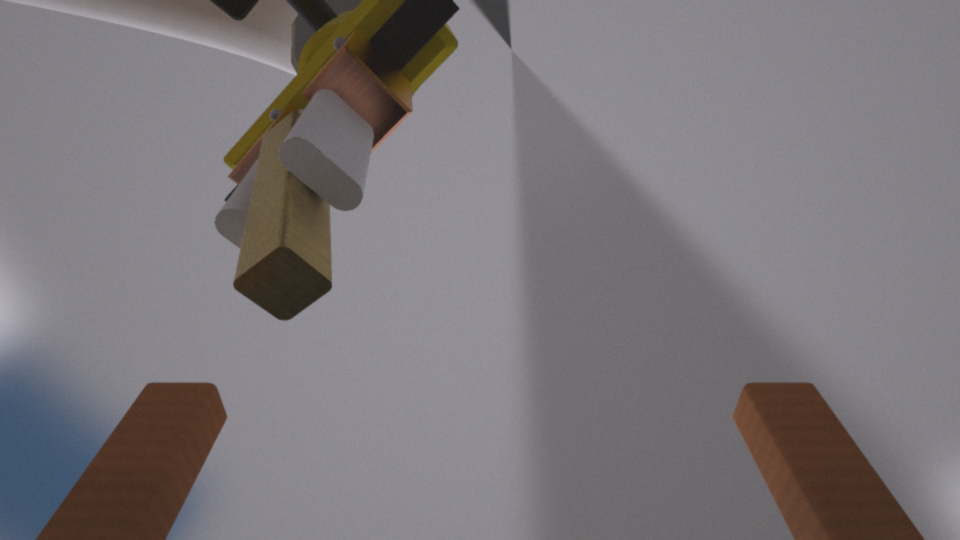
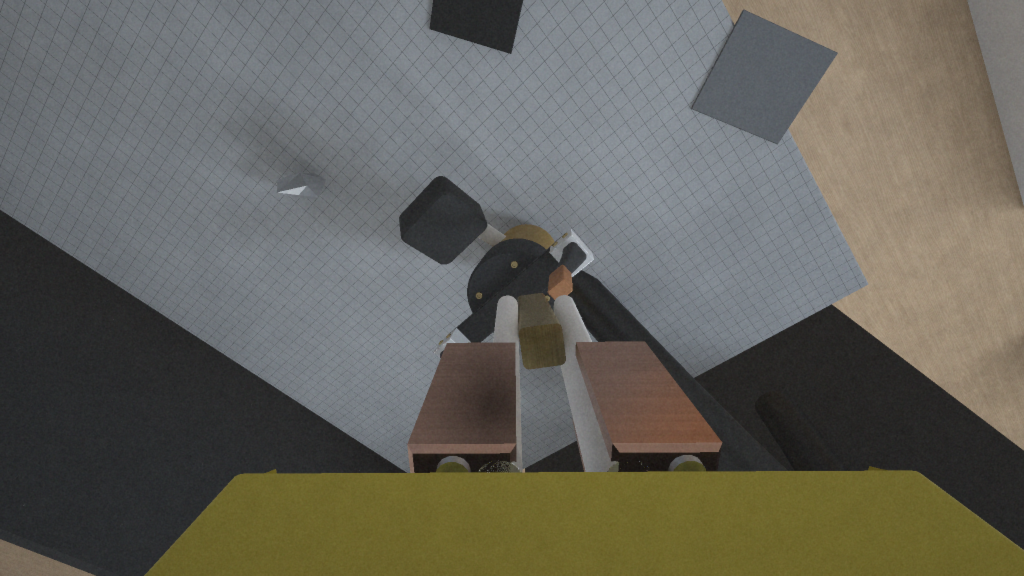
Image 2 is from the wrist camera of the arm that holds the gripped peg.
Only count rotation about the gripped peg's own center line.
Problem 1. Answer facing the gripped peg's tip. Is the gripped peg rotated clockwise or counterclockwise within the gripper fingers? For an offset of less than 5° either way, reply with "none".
Clockwise
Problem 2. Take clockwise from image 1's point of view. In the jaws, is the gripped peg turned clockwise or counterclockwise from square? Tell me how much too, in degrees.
Clockwise, 8°
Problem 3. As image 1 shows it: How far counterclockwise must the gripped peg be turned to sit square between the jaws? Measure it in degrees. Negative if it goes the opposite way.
8
